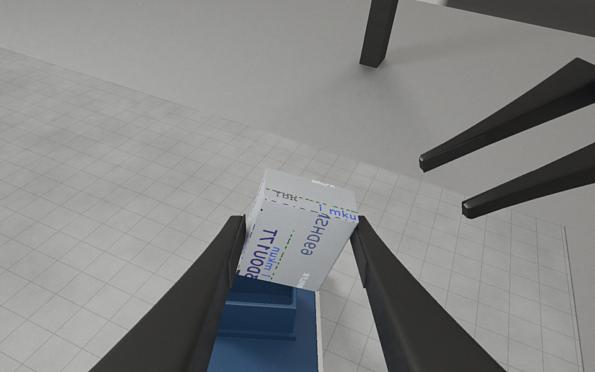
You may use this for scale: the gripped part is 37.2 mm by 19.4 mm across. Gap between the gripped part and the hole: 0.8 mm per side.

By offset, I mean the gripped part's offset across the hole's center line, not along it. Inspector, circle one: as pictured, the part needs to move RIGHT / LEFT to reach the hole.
Left
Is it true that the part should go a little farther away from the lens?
Yes
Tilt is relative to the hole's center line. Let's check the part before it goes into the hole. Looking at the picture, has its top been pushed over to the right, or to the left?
Right
